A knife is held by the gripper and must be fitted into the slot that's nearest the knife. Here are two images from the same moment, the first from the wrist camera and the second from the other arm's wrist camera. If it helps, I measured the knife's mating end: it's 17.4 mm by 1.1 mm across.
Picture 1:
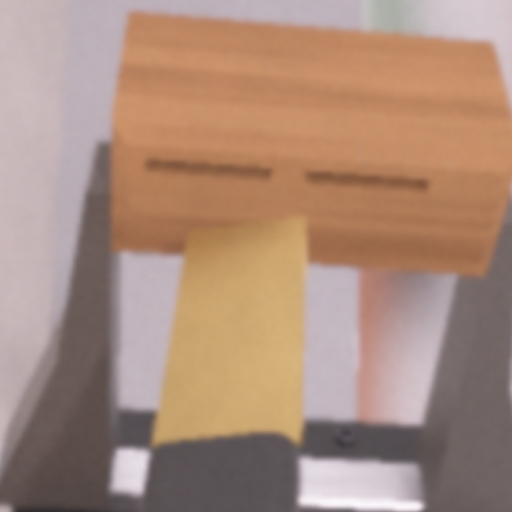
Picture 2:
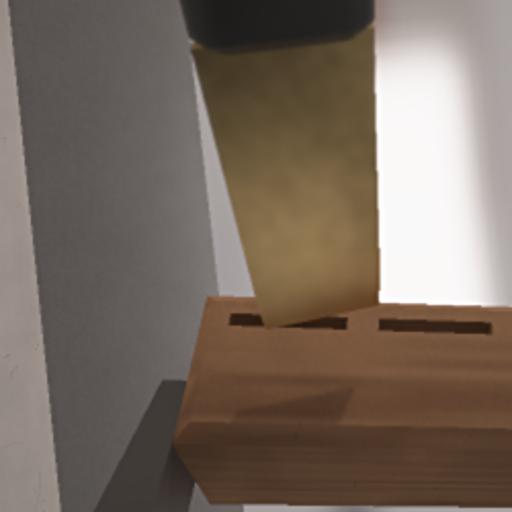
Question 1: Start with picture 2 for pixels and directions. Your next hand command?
Tilt the knife's tail end 6° toward the camera, pivoting on its leading end. Twist it 16° clockwise, as seen from its tail end. Shift the knife 5.3 mm left and 4.5 mm away from the camera. Then push it straight in.
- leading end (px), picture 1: (247, 225)
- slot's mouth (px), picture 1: (208, 169)
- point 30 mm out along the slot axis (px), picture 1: (200, 311)
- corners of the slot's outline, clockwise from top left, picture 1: (144, 158), (272, 168), (270, 180), (144, 171)
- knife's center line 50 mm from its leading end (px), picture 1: (223, 476)
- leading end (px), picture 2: (323, 315)
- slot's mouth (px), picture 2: (288, 321)
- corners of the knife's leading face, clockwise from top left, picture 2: (265, 326), (379, 302), (379, 305), (265, 329)
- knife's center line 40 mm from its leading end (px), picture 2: (291, 87)
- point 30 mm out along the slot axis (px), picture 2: (269, 199)
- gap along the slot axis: 8.0 mm
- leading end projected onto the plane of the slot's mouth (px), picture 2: (325, 341)
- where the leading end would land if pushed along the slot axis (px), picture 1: (247, 191)
